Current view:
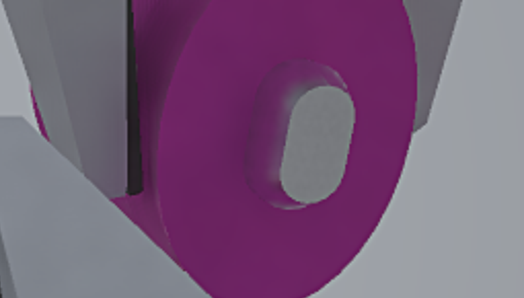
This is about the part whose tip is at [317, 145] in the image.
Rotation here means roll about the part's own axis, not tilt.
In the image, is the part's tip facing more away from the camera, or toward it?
Toward
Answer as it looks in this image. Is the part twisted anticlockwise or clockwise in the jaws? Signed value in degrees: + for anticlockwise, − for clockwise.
-13.2
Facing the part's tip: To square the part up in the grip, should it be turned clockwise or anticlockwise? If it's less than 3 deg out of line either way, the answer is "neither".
Anticlockwise
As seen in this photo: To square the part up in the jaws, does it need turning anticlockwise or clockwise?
Anticlockwise
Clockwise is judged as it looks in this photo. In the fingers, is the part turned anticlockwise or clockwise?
Clockwise
